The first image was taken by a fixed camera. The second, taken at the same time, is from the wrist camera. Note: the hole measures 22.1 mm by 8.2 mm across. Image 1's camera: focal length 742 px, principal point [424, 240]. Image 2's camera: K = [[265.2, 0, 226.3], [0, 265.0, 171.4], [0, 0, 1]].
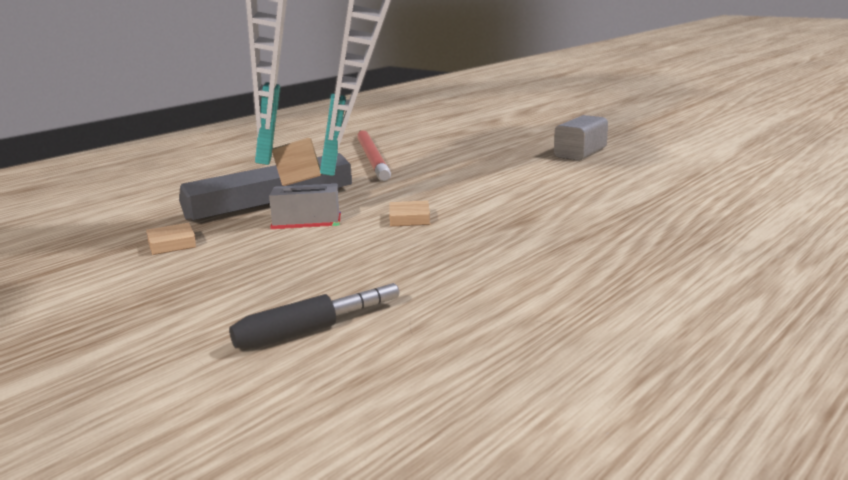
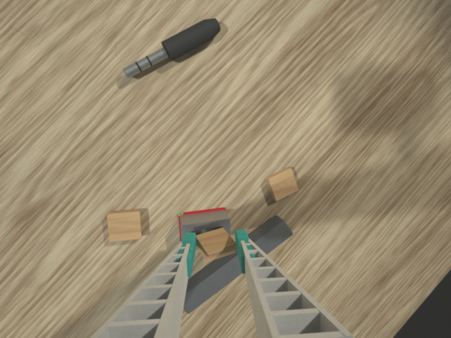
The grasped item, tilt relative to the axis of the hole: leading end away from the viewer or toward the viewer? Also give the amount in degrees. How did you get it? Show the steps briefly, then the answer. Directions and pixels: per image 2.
If it were straight, the grasped item would be seen about 31° from end-on
It's seen about 45° from end-on
Its rear end leans 45 - 31 = 14° away from the viewer, so its leading end points toward the viewer
So: Toward, 14°
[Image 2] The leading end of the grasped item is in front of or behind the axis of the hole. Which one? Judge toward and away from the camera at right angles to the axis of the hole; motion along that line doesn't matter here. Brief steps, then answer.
Image 2: leading end at [208, 234], hole at [207, 234]
Image 1: leading end at [302, 180], hole at [304, 189]
Let g be the gap along the axis, d the offset away from image 2's camera, and s the offset to the right in image 2
s ≈ 0.9 mm
In image 2 it looks 0.4 mm out along the axis: 0.51 g + 0.86 d = 0.4
In image 1 it looks 4.6 mm out along the axis: 0.97 g + 0.22 d - 0.05 s = 4.6
Solving: g = 5.4 mm, d = -2.7 mm
So: In front
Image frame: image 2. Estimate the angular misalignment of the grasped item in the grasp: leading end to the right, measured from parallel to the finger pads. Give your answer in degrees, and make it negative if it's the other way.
-26
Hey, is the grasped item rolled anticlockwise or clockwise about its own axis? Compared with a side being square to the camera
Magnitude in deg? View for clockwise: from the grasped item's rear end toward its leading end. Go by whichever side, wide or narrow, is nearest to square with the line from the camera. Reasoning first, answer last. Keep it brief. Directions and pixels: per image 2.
Across its leading end, its midline runs from [195, 238] to [221, 231]
Square to the camera, that would run from [197, 243] to [219, 226]
So it's rolled about 30° clockwise
So: Clockwise, 30°
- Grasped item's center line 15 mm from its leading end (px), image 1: [294, 153]
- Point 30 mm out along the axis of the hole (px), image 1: [299, 133]
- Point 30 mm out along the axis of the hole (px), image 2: [217, 258]
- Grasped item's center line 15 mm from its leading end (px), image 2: [218, 248]
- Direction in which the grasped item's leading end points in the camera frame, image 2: [-0.48, -0.39, 0.78]
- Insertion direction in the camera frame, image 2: [-0.28, -0.26, 0.93]
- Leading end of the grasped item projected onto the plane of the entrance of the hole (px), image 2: [207, 231]
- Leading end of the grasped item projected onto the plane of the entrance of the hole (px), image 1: [303, 190]
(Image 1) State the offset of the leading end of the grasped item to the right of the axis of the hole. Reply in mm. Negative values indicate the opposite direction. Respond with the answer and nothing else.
-0.2
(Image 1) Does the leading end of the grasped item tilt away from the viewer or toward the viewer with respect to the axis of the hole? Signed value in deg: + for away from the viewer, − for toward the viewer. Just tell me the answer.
-11
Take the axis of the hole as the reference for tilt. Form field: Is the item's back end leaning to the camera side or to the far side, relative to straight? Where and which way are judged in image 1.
The back end leans 11° to the far side.
